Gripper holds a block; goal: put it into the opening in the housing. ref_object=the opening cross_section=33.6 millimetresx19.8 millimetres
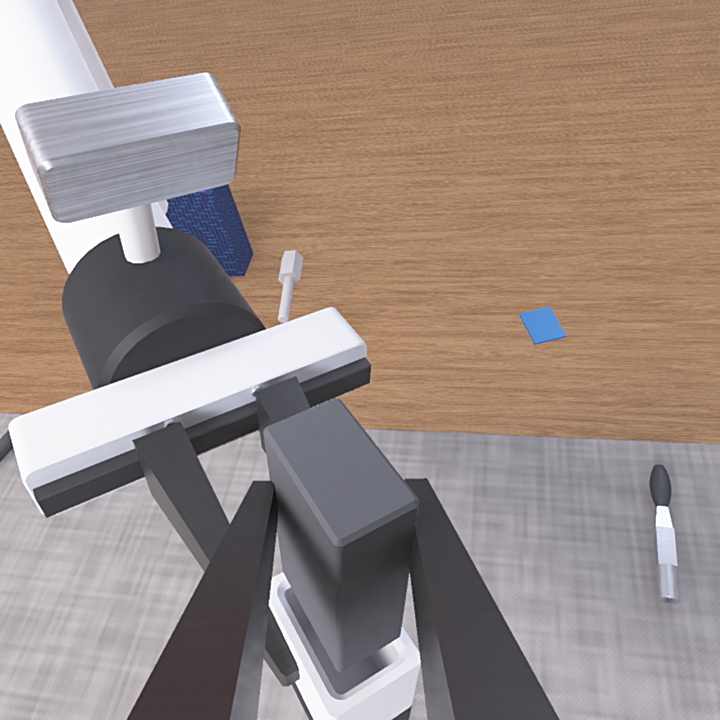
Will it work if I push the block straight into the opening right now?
Yes. It's lined up and straight, so slide it straight in.
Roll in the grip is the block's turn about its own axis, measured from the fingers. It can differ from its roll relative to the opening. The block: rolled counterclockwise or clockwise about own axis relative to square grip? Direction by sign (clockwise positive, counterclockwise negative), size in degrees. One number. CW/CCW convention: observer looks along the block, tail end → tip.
-29
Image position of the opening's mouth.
(339, 620)
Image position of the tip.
(339, 602)
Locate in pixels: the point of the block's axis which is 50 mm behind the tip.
(338, 494)
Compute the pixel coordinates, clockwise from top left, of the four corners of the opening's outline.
(281, 588), (340, 557), (401, 654), (338, 694)
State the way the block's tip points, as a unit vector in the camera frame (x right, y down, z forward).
[-0.02, 0.73, 0.69]
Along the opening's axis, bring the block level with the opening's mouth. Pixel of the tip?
(339, 620)
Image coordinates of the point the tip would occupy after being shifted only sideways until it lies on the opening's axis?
(339, 602)
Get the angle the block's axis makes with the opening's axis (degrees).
1°
